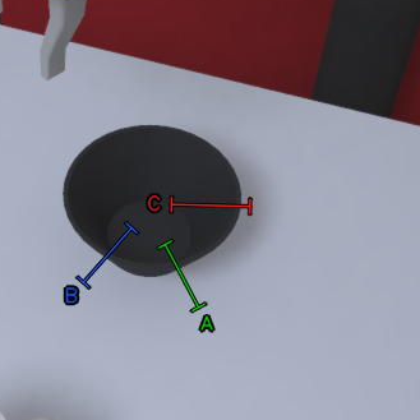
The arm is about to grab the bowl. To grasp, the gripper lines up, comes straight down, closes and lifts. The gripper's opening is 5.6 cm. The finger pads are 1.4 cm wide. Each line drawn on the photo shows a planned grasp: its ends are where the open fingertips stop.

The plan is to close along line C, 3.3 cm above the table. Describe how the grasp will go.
It swings in the fingers, since they grip too far from its center of mass.
